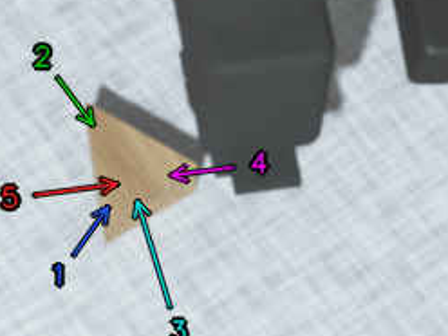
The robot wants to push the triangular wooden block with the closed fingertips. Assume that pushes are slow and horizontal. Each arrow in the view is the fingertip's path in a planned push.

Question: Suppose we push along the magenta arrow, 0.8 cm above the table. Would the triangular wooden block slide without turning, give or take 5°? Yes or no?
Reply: No
